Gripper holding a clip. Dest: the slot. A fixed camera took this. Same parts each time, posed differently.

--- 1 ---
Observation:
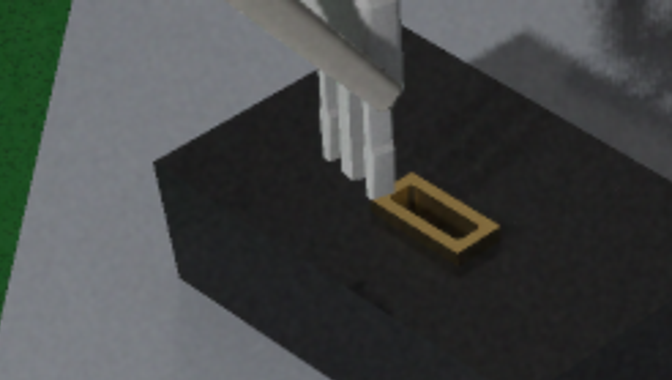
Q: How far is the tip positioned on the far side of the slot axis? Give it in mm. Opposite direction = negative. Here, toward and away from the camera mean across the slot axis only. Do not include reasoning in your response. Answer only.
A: -3.1
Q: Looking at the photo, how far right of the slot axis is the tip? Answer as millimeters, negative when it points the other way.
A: -11.5
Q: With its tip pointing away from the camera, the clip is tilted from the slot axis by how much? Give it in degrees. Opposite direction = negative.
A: -3.7
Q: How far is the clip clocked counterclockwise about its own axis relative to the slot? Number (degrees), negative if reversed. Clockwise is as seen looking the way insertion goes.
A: -9.4

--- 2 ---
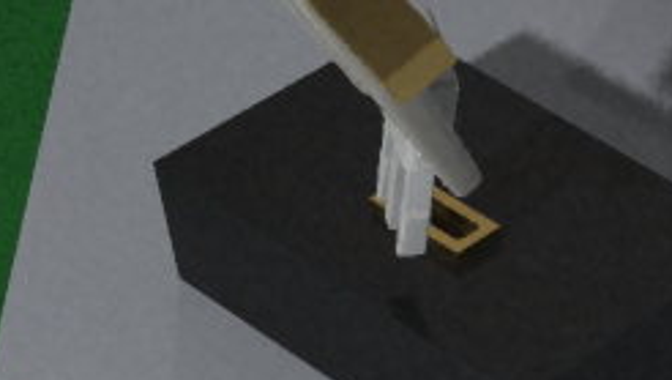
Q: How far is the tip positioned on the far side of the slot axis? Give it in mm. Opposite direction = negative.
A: -12.3
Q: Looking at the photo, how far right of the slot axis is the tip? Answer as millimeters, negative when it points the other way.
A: -5.9
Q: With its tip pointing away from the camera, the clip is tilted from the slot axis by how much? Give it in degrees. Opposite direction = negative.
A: 4.3
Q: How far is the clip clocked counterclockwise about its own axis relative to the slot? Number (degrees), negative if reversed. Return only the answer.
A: -27.8

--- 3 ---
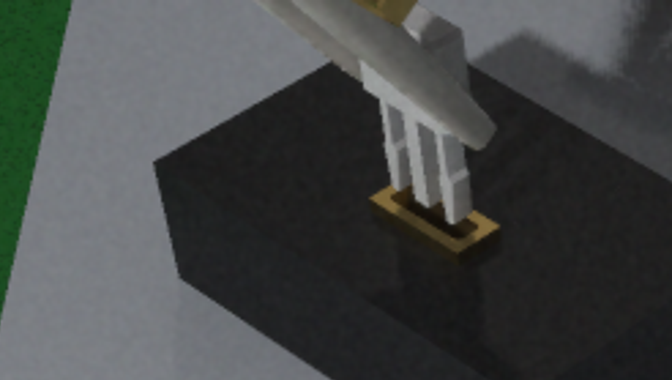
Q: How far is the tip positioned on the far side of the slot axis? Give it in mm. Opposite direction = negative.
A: 0.0
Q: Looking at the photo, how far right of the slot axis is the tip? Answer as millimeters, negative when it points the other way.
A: 0.0
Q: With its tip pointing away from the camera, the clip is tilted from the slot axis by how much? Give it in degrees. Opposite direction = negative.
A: 0.0
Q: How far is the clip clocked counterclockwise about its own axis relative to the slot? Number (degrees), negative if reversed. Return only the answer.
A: 0.0

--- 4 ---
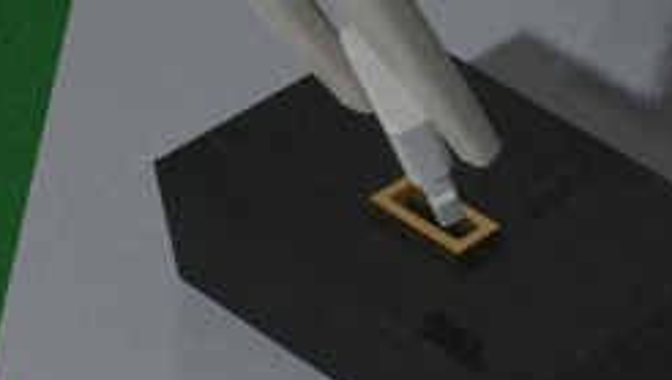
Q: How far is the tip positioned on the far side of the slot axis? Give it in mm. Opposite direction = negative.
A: -9.6
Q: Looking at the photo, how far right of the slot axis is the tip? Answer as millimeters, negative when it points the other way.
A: 0.9
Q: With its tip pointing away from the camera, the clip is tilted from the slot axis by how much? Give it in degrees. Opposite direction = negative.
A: 24.2
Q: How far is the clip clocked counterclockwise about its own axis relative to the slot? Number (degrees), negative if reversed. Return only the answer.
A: -21.8

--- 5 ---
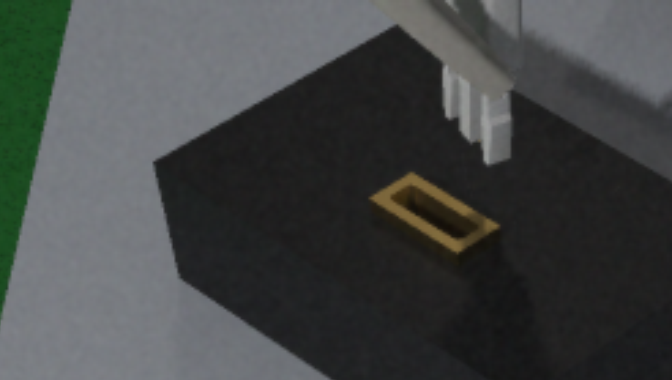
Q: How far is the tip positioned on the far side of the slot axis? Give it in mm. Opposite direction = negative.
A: 4.8
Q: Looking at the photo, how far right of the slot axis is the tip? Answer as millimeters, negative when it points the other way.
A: 9.1
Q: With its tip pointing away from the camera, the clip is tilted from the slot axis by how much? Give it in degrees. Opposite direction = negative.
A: 3.0
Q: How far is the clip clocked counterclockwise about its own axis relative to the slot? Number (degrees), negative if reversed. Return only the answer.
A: -14.5

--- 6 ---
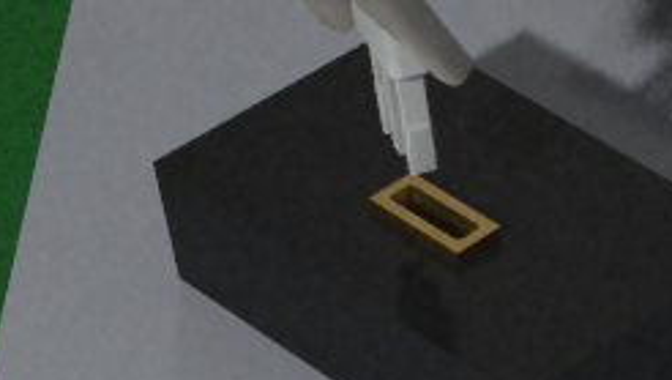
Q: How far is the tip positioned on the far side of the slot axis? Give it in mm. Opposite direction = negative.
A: 1.3
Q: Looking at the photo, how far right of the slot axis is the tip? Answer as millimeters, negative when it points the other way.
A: -2.5
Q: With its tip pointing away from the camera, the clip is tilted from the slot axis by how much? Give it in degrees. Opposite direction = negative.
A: -3.1
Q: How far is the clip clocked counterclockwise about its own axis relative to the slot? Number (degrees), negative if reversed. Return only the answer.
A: -22.4

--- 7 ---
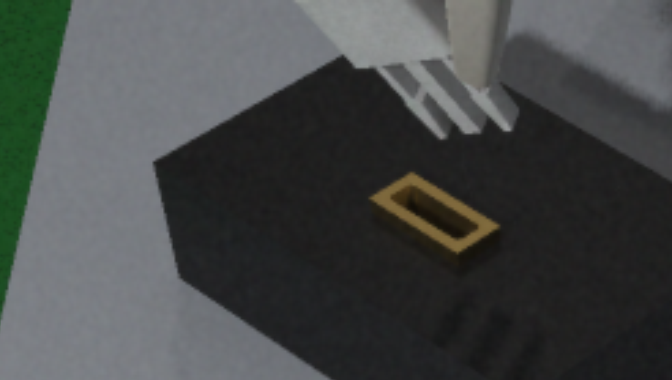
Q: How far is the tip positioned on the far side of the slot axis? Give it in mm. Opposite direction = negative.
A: -1.9
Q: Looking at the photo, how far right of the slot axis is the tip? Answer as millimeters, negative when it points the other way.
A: 9.5
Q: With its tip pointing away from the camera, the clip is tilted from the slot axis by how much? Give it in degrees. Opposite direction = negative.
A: 4.8
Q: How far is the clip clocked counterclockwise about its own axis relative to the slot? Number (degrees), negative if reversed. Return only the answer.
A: 23.3

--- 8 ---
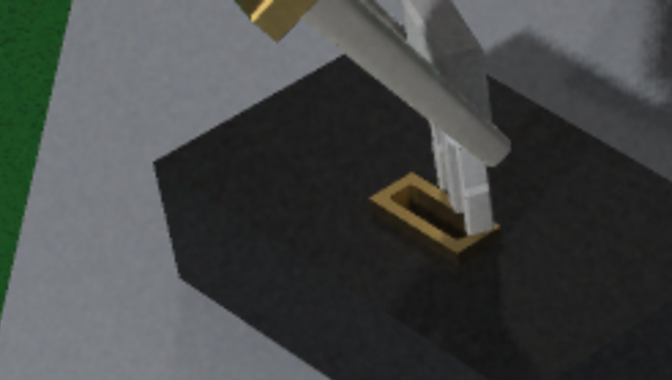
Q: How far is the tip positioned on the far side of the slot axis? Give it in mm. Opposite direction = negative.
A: 0.3
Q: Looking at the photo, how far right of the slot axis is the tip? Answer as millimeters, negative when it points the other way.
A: 5.6
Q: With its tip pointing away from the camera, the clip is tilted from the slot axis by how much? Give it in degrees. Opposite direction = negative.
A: 0.0
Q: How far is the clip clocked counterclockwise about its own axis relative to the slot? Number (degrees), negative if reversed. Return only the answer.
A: -22.5
